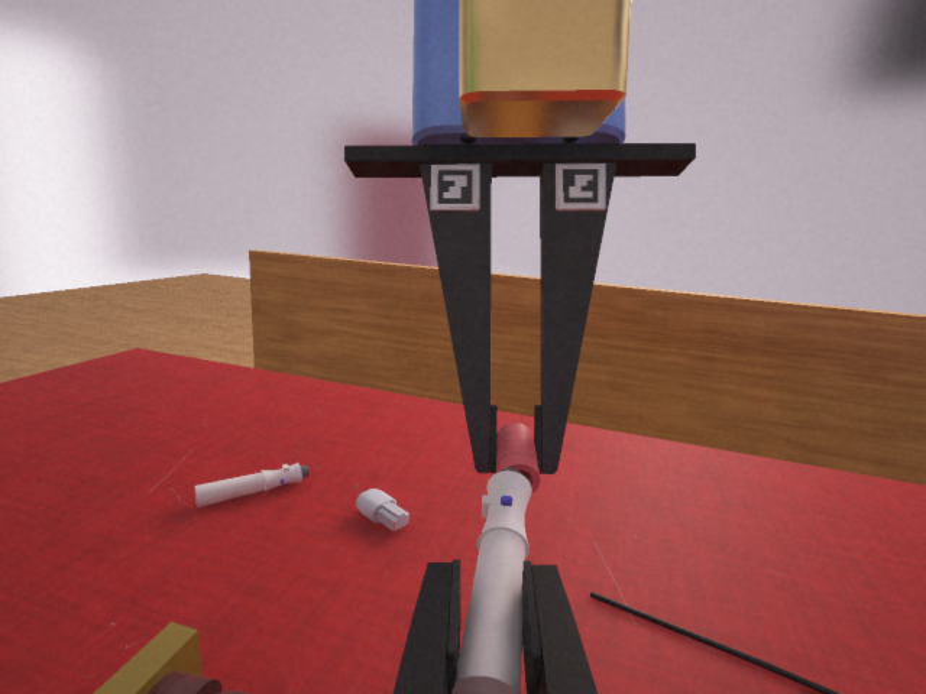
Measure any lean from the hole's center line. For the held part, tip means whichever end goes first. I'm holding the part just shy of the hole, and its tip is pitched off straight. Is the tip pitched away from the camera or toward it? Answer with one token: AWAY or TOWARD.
AWAY
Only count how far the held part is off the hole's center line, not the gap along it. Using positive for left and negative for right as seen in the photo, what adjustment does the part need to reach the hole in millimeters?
-2.6 mm
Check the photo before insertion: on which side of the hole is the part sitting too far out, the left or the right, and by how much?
The left, 2.6 mm
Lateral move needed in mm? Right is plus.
2.6 mm
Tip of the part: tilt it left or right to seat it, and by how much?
Left by 7°
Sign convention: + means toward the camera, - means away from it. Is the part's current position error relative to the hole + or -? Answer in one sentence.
The error is +.
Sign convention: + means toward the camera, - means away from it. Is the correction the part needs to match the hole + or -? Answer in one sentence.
The correction is -.
